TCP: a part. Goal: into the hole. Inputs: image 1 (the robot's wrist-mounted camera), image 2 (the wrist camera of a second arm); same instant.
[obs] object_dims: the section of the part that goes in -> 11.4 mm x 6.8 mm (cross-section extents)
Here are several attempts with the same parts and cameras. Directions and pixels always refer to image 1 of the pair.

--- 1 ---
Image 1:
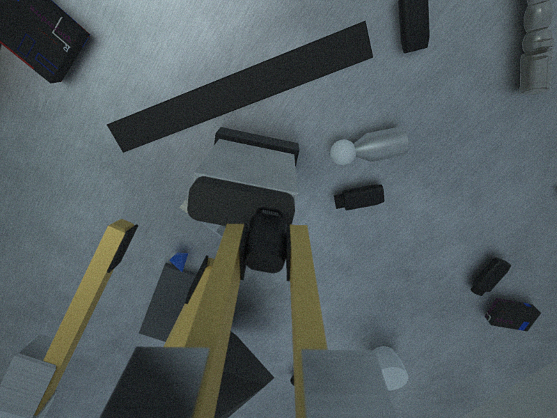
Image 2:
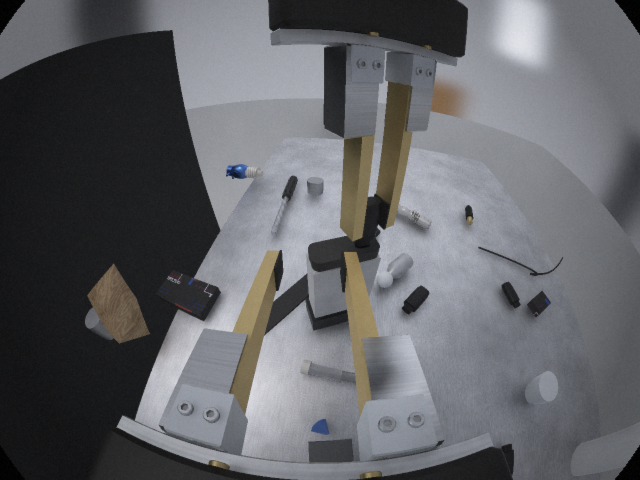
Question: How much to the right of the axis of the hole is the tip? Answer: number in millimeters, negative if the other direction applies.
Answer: 0.0

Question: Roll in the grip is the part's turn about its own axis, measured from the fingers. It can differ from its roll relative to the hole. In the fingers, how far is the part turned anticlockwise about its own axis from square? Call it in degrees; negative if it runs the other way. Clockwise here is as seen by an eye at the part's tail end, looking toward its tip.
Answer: -11
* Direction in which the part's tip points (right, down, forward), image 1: [0.02, -0.45, 0.89]
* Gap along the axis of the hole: 0.2 mm

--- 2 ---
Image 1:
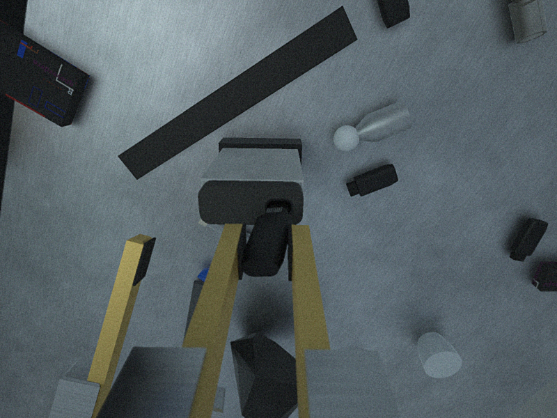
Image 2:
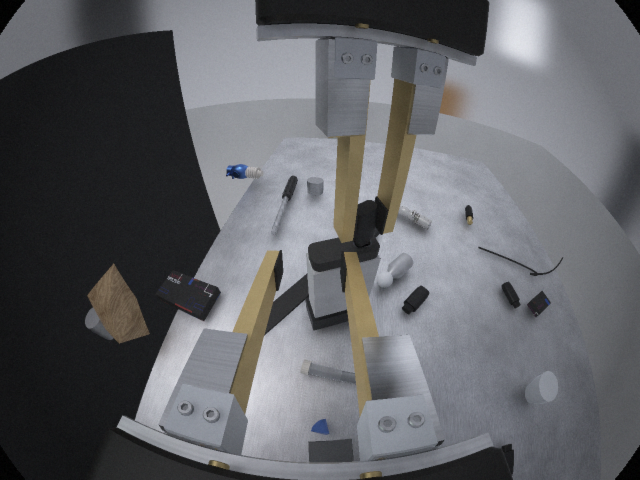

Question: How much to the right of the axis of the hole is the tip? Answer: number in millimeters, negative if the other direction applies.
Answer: -1.1

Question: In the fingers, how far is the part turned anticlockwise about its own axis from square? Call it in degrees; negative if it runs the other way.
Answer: 13
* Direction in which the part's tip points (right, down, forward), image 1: [0.17, -0.56, 0.81]
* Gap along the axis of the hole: 3.7 mm

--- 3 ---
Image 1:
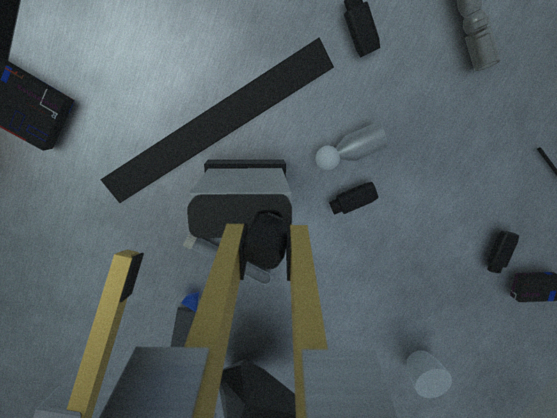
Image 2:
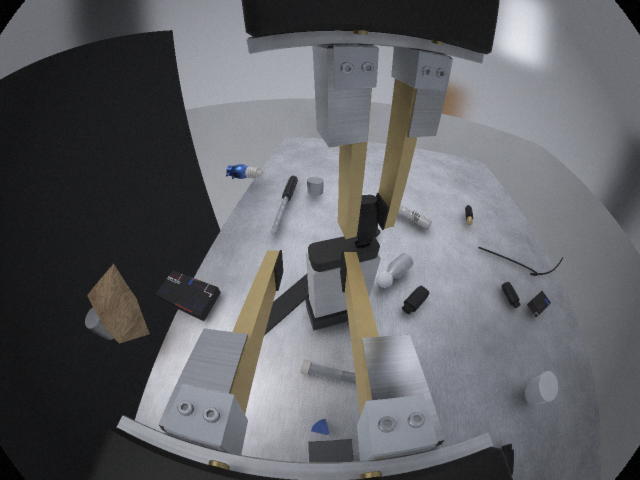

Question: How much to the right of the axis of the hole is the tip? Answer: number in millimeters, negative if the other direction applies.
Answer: 2.1

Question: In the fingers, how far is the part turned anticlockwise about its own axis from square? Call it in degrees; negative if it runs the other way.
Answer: -22
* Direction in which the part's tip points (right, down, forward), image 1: [0.09, -0.32, 0.94]
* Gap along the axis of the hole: 2.9 mm

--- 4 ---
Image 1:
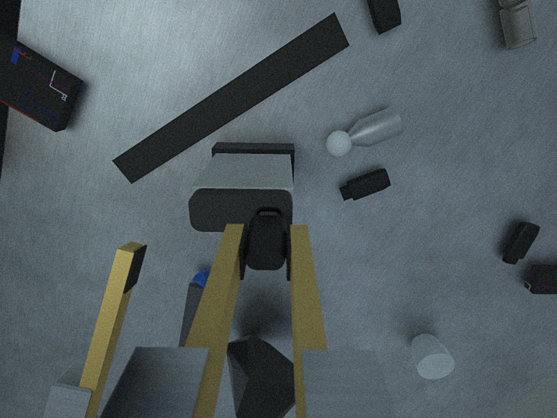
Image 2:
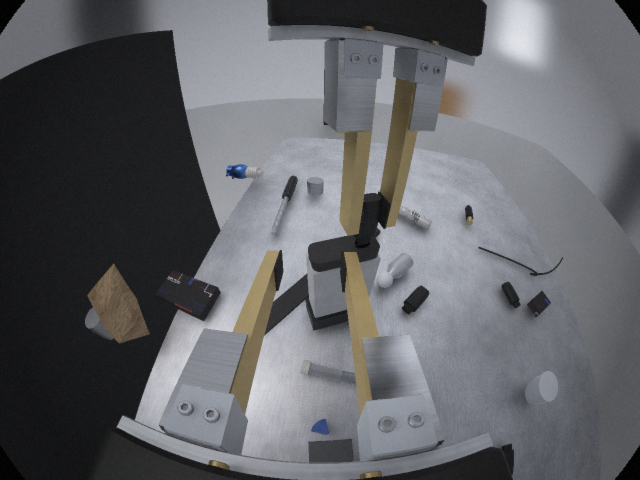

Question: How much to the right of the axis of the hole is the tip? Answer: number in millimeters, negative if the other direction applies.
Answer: 0.0

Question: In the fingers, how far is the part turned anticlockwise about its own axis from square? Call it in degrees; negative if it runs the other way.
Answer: 0
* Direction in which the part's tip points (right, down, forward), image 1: [0.01, -0.41, 0.91]
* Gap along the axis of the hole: 2.8 mm

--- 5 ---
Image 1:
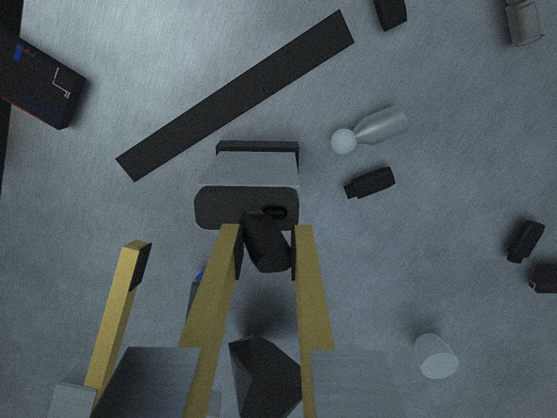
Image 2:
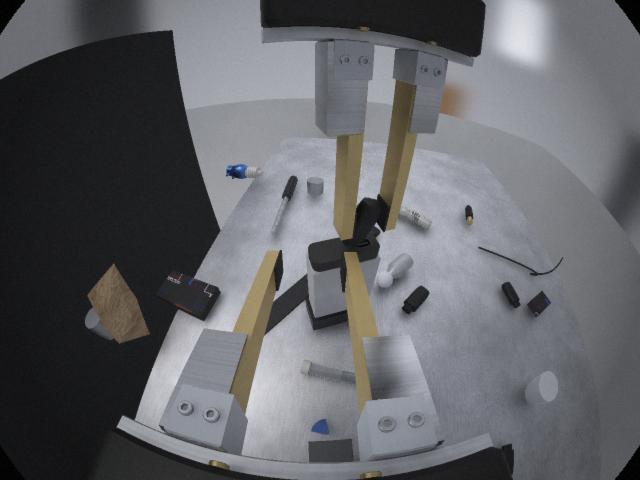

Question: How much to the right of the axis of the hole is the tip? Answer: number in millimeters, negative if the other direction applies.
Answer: -10.7

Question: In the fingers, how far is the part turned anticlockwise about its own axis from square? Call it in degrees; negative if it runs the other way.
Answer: -7
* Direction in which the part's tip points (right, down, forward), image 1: [-0.30, -0.47, 0.83]
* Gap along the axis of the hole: 3.0 mm
